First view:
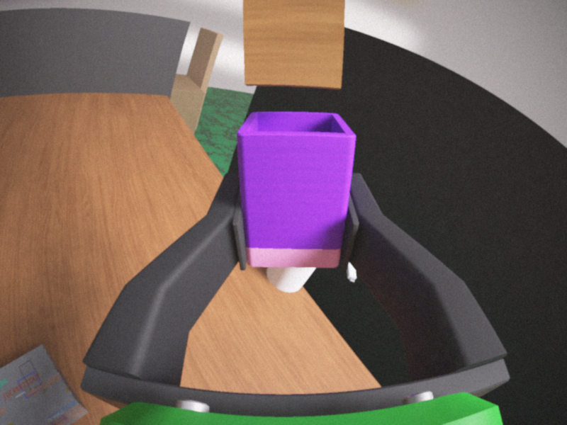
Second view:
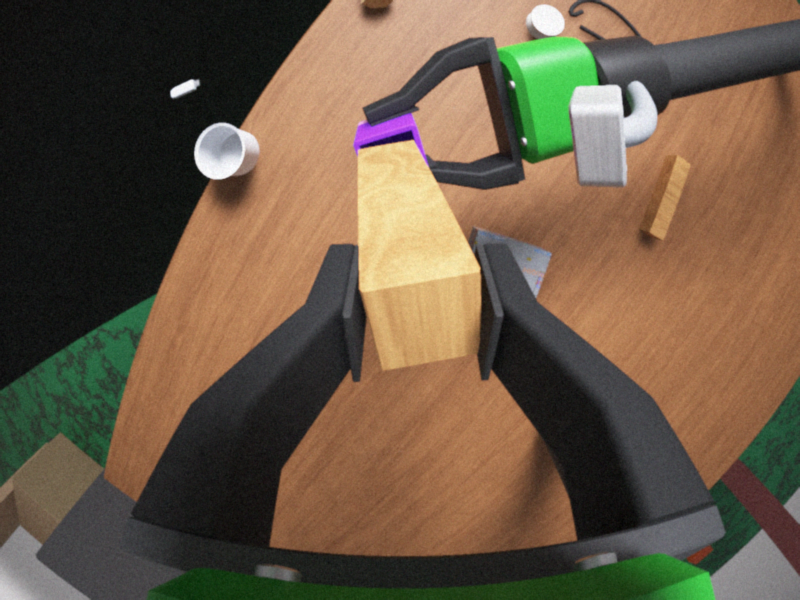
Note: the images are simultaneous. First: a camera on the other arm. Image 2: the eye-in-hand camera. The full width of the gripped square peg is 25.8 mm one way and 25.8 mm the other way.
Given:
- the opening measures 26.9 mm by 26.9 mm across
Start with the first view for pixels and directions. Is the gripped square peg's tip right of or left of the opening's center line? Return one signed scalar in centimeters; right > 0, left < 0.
0.05
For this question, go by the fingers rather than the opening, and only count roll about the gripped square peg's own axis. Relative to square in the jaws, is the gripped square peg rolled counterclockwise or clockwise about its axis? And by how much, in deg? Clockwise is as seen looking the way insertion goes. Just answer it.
Counterclockwise, 8°
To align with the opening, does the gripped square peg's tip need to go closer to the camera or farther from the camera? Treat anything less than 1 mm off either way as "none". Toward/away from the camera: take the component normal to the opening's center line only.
Closer
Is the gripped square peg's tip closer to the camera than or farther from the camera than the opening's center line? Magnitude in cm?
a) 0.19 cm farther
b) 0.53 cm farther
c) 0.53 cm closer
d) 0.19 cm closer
a
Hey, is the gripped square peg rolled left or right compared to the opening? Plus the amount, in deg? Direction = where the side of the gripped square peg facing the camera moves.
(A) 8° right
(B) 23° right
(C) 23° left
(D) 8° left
D
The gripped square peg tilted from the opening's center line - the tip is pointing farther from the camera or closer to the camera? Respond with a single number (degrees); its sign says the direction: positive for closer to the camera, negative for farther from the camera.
-3
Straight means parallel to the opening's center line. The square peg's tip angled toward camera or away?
away
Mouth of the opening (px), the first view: [295, 121]
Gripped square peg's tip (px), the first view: [297, 81]
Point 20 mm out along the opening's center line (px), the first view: [296, 57]
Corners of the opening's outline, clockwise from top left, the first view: [257, 113], [332, 114], [346, 133], [246, 131]
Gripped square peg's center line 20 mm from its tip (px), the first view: [298, 18]
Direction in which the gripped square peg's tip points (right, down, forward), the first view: [-0.01, 0.82, 0.57]
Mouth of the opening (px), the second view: [393, 161]
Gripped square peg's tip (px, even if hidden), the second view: [389, 170]
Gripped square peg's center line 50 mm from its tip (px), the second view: [400, 214]
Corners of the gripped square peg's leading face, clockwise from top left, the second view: [359, 150], [412, 141], [419, 189], [368, 198]
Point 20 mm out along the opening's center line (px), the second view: [394, 175]
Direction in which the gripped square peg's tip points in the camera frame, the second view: [-0.10, -0.60, 0.79]
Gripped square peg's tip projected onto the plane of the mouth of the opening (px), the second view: [389, 162]
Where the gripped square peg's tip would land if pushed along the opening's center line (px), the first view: [297, 119]
